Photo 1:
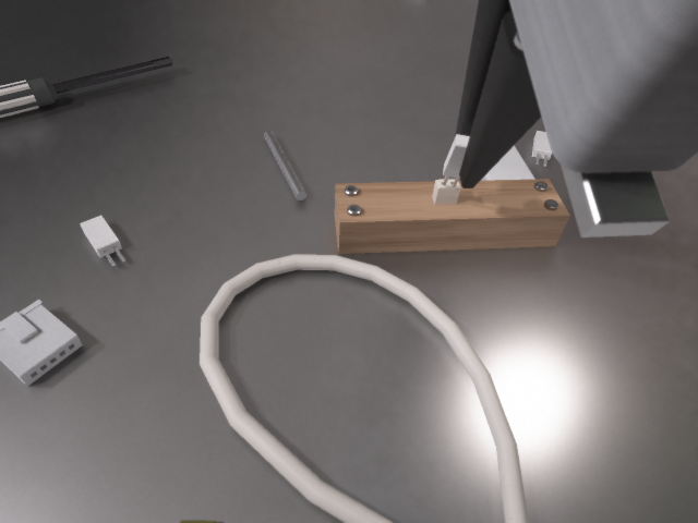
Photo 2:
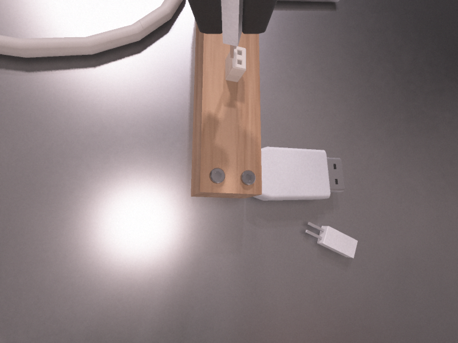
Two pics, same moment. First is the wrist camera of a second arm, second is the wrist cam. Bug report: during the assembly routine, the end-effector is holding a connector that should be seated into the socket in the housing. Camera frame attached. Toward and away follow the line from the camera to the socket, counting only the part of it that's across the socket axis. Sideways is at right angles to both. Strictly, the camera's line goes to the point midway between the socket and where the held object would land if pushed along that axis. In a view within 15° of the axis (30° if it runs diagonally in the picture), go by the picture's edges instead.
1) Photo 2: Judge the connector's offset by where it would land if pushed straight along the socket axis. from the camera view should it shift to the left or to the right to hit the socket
to the right
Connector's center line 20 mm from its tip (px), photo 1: (464, 151)
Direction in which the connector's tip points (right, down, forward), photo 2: [0.00, 0.18, 0.98]
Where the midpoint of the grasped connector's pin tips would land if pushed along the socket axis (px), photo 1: (448, 187)
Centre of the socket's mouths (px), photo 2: (239, 57)
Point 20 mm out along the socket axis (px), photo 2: (267, 11)

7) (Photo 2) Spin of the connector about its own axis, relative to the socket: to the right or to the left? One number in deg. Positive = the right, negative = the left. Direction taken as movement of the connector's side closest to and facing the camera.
-14

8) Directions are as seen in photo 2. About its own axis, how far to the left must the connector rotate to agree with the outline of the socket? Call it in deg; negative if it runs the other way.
-14

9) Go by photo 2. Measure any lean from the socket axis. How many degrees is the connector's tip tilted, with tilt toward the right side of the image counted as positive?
18°

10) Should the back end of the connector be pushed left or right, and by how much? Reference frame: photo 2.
Right, 18°
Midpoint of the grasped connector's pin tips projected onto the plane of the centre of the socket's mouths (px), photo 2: (232, 53)
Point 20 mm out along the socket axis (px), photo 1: (459, 134)
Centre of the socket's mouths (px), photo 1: (448, 182)
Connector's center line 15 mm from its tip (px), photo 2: (233, 14)
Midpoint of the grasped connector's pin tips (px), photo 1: (448, 185)

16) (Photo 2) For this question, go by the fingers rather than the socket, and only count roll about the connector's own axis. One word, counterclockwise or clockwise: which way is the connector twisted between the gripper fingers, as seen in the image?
clockwise

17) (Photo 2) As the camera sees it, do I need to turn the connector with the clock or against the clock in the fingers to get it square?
against
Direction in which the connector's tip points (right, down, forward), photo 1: [-0.07, 0.40, 0.91]
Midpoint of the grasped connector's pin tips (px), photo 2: (233, 52)

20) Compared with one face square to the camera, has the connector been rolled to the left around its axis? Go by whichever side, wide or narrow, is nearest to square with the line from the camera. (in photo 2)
Yes
